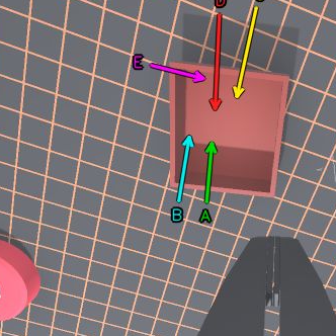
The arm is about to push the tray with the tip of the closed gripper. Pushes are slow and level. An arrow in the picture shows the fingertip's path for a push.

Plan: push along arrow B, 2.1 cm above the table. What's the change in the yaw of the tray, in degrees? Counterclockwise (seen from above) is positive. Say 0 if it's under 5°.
-19
